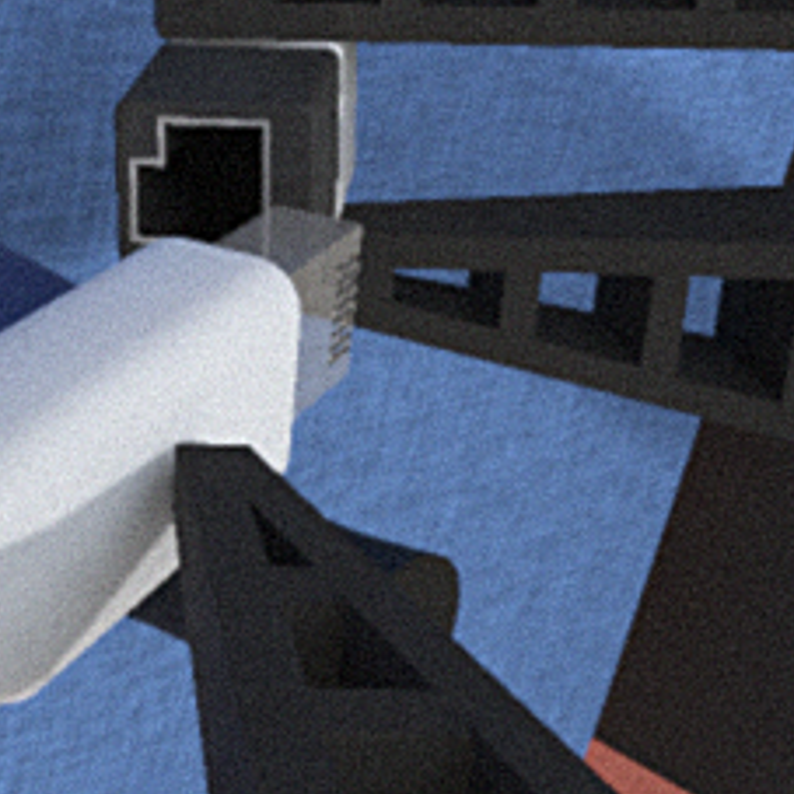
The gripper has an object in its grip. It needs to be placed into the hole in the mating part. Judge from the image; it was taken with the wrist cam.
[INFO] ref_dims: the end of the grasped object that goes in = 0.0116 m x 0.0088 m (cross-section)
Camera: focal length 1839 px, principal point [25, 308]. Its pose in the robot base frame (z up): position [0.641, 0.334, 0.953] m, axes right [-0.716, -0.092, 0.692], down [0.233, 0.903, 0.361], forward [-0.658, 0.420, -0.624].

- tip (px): [314, 288]
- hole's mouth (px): [213, 204]
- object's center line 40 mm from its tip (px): [2, 516]
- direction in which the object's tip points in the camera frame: [0.55, -0.33, 0.77]
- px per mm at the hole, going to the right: 13.5
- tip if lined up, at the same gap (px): [204, 223]
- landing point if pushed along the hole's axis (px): [321, 267]
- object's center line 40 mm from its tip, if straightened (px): [223, 572]

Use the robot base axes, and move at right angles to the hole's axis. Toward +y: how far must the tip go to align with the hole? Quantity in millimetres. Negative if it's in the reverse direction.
-3.4

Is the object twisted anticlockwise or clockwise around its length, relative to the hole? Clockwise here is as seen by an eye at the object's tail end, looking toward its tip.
clockwise

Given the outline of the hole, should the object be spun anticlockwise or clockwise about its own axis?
anticlockwise

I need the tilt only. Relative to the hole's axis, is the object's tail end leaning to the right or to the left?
left

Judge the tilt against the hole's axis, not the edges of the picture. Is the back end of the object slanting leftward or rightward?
It slants leftward.

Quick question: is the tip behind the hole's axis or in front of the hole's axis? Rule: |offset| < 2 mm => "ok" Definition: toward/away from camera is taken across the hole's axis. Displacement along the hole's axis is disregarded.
ok

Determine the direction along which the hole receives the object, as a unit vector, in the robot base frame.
[-0.86, 0.00, -0.51]

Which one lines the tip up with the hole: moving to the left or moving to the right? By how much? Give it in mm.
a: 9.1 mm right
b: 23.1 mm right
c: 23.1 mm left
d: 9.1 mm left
d

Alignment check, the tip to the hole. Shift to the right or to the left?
left
